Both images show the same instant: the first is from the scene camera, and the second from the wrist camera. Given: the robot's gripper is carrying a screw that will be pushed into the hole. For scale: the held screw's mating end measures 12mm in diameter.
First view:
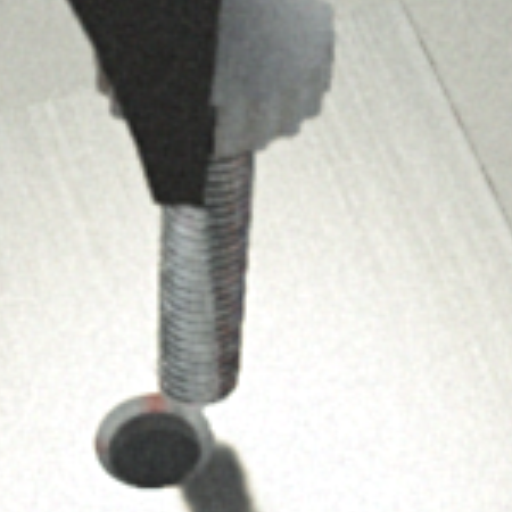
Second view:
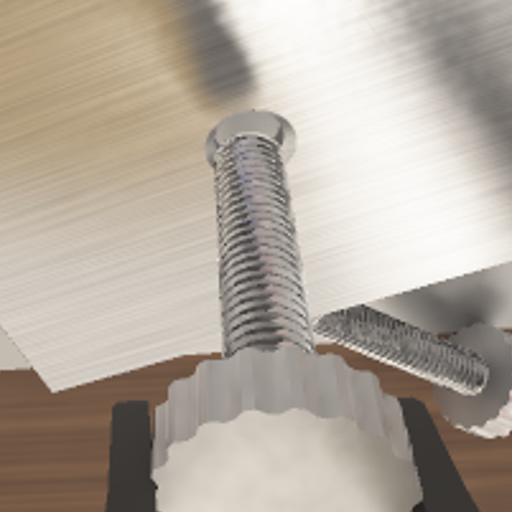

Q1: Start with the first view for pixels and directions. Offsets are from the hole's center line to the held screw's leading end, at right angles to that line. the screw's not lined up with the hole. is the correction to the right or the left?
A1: to the left
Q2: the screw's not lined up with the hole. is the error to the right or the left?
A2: to the right
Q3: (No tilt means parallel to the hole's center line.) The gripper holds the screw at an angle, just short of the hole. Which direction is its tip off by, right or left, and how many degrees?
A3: Left, 6 degrees
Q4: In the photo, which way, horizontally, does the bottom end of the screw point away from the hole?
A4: Left
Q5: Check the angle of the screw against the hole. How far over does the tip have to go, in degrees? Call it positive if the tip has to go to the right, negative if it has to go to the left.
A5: +6°
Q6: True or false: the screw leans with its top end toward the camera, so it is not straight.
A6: False
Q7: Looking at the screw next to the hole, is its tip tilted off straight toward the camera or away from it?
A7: Its tip is tilted off toward the camera.
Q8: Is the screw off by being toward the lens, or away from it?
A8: Away from the lens, 1.1 mm.
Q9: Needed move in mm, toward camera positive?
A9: 1.1 mm
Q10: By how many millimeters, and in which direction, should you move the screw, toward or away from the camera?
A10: 1.1 mm toward the camera
